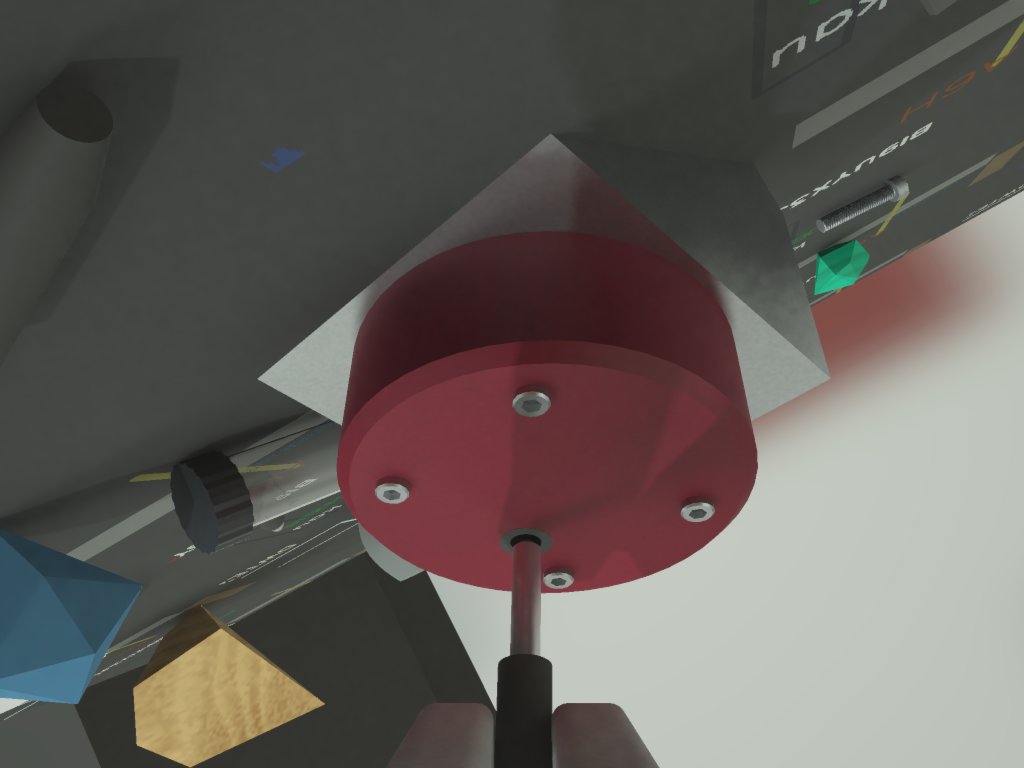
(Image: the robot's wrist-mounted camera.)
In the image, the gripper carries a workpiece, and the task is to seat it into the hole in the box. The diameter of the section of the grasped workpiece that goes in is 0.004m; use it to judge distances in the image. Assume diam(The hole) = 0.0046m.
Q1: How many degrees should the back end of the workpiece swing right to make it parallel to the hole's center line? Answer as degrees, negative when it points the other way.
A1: 1
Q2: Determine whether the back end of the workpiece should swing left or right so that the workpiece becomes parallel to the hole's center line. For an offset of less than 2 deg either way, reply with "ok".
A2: ok
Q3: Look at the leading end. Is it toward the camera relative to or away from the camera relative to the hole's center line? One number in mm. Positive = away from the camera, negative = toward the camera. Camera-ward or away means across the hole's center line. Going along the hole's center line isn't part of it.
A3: -3
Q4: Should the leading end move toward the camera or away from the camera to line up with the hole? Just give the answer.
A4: away
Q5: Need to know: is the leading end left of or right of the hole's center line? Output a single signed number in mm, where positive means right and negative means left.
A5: 0
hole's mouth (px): [525, 542]
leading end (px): [526, 545]
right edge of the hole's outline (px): [541, 542]
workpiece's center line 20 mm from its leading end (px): [524, 680]
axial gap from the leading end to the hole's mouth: 2 mm
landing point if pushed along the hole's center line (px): [526, 531]
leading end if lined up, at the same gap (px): [526, 556]
